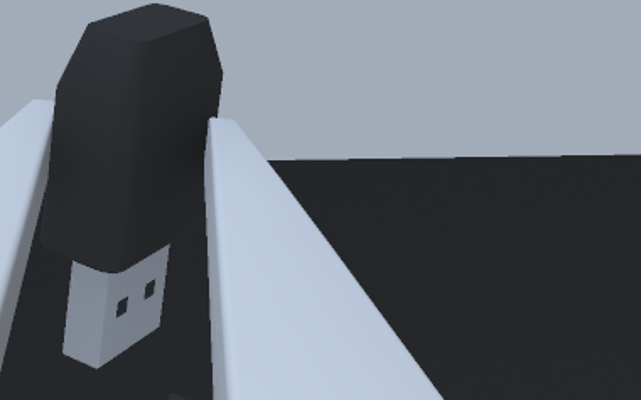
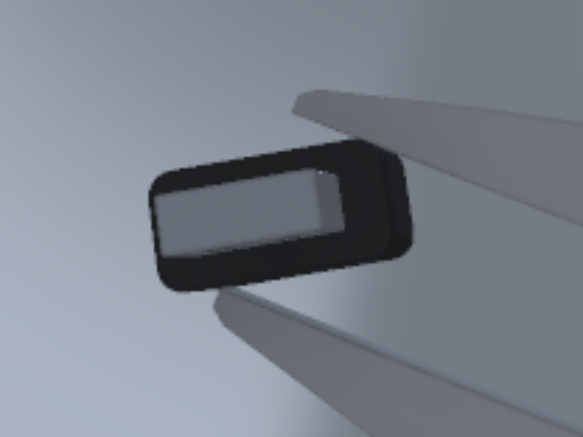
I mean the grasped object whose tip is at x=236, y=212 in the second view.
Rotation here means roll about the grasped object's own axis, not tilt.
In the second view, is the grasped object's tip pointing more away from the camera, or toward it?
Toward
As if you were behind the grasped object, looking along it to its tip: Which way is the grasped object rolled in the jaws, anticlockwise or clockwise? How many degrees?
31° clockwise
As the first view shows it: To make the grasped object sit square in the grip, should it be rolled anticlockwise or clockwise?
Anticlockwise
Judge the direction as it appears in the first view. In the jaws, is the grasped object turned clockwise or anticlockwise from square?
Clockwise
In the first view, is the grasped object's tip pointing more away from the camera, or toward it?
Away
